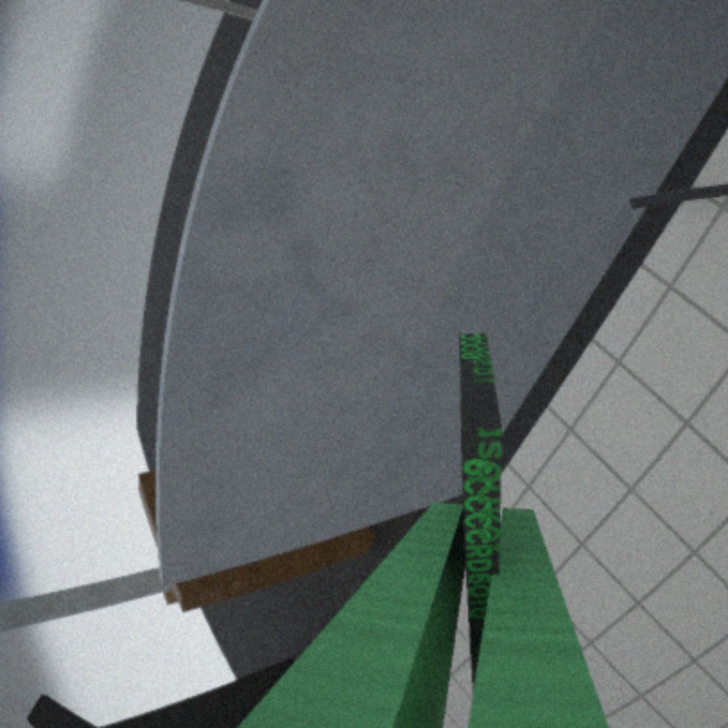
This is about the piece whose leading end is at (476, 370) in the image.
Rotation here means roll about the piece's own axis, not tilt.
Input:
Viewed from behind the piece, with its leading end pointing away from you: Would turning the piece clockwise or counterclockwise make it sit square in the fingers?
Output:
counterclockwise

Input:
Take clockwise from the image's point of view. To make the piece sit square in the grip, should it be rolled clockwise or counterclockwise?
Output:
clockwise
